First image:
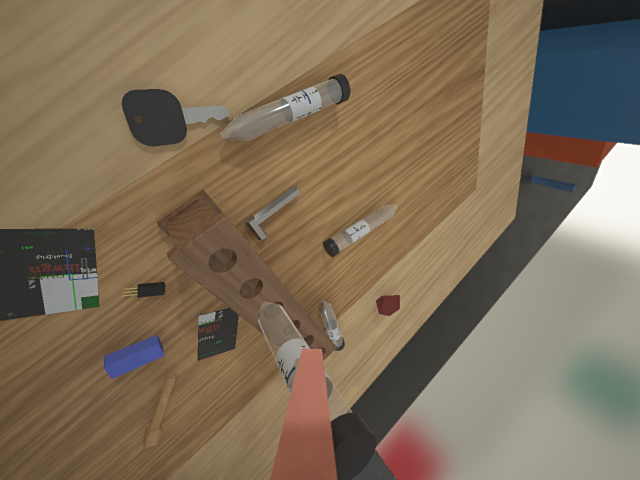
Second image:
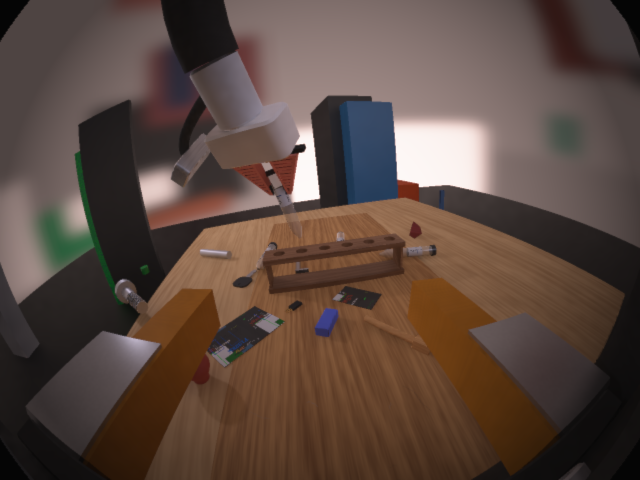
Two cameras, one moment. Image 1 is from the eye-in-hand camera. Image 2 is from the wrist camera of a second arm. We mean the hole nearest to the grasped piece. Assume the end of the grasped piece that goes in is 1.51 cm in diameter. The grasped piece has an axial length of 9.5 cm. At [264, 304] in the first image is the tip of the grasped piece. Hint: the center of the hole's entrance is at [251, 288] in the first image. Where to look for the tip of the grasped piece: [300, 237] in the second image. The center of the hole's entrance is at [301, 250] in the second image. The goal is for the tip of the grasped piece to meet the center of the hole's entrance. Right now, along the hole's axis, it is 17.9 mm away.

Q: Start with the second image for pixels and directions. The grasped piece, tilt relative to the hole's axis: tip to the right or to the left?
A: Right

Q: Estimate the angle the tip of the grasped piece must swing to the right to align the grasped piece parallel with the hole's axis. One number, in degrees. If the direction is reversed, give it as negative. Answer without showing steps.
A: -15
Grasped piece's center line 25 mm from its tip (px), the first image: [277, 327]
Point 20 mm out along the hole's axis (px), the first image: [264, 307]
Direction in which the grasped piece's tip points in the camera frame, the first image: [-0.44, -0.26, 0.86]
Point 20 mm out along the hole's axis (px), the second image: [299, 236]
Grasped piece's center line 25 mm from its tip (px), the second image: [292, 220]
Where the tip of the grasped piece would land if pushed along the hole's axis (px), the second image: [302, 250]
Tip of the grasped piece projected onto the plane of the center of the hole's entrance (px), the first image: [253, 287]

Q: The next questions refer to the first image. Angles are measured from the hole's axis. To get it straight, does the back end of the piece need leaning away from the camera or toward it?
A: Away from the camera

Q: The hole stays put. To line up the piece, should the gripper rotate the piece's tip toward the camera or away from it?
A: Rotate the tip 15° toward the camera.
